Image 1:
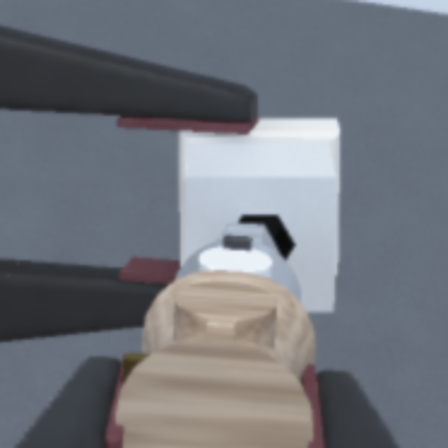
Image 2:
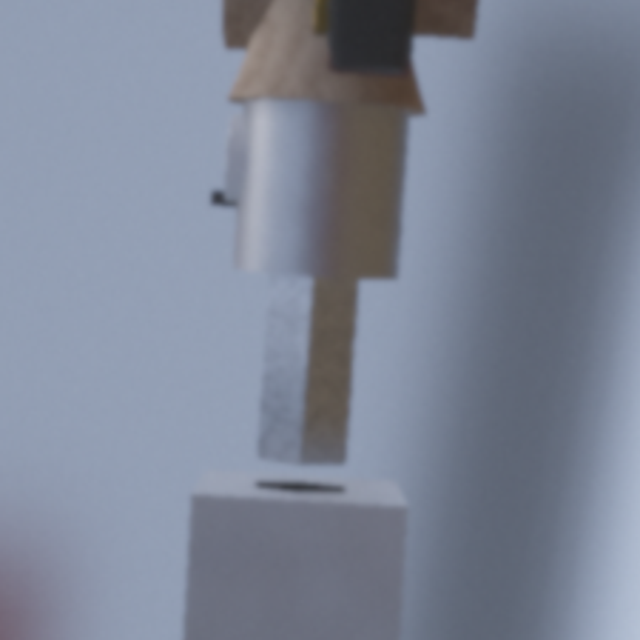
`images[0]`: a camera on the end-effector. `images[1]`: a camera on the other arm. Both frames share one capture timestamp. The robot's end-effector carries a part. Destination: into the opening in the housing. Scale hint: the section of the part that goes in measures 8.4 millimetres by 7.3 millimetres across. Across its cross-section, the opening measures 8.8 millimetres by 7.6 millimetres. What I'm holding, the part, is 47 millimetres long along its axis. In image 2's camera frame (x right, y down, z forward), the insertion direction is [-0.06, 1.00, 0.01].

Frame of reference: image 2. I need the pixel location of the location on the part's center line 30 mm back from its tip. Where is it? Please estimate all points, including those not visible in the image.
(327, 94)

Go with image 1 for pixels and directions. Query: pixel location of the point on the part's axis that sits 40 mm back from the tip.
(219, 396)

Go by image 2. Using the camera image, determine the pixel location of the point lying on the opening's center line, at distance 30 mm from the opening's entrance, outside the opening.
(321, 129)

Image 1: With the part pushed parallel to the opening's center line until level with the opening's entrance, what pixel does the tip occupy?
(245, 245)

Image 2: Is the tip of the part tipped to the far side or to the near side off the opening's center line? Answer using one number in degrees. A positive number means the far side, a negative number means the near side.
3

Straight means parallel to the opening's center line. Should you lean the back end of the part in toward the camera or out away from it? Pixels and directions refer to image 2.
away

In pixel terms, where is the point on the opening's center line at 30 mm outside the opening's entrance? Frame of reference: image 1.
(262, 339)

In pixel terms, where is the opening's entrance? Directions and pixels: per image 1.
(260, 244)

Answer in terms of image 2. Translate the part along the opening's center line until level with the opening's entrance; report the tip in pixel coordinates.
(301, 489)

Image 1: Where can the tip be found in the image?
(245, 251)

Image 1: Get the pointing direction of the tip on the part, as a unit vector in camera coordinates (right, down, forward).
[0.09, -0.20, 0.98]

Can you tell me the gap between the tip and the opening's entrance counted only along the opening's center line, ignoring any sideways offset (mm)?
3 mm

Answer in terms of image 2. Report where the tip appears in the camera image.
(302, 458)

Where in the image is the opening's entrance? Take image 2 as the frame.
(300, 487)

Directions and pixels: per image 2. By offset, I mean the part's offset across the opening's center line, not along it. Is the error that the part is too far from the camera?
No
